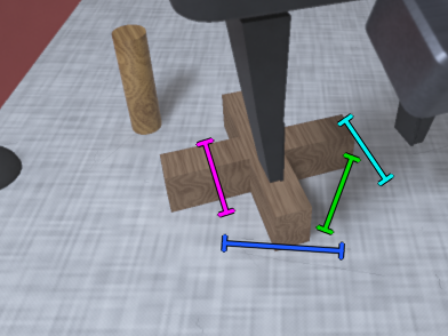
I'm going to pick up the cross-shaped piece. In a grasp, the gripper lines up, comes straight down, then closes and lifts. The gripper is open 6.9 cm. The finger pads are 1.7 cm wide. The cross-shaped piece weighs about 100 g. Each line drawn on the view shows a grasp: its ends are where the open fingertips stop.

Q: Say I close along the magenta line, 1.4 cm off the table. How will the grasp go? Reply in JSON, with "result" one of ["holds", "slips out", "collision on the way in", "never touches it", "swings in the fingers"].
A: {"result": "holds"}
